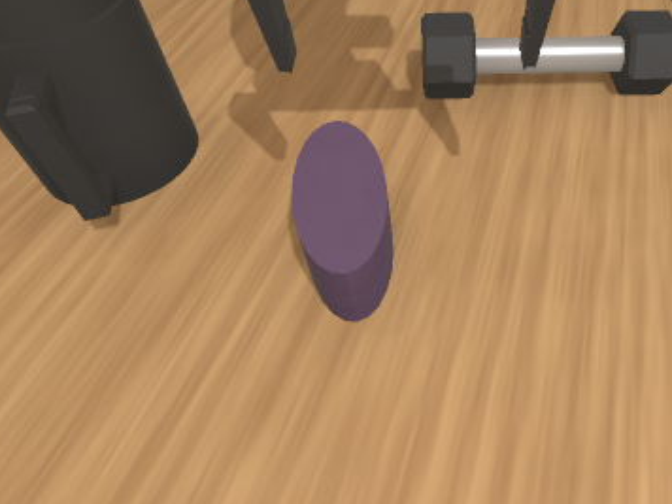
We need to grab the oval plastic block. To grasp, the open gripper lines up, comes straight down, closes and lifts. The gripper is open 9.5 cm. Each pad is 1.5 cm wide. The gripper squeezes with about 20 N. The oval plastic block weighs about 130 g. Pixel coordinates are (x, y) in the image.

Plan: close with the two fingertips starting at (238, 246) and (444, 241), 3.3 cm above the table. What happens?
It's held firmly, and lifts cleanly.
